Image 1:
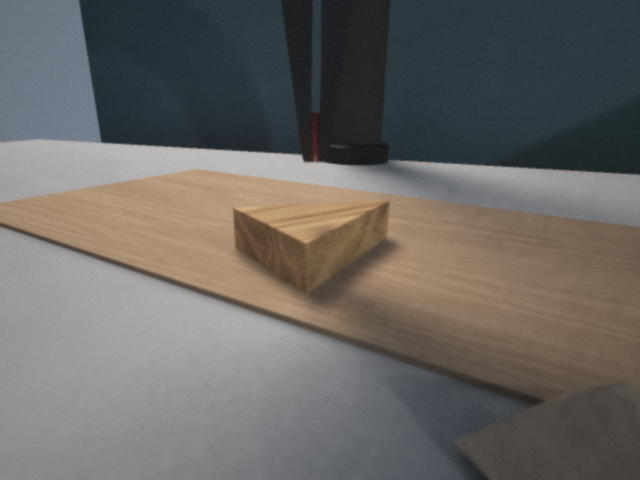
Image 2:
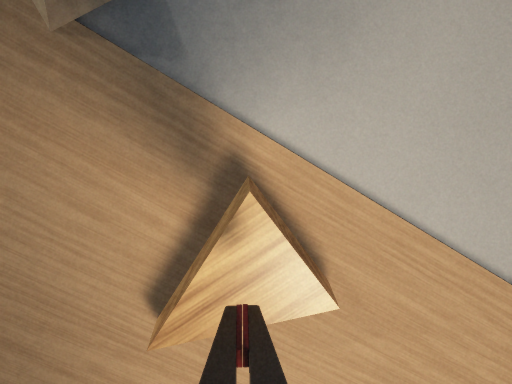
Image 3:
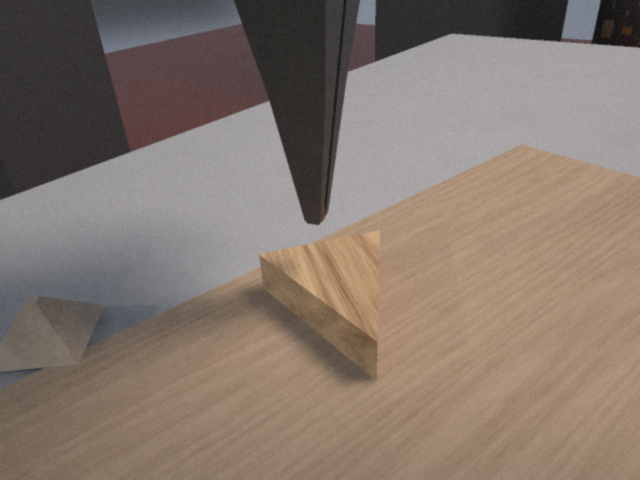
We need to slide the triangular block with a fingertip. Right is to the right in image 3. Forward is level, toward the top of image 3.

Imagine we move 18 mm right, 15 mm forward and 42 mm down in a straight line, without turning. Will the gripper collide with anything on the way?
Yes.
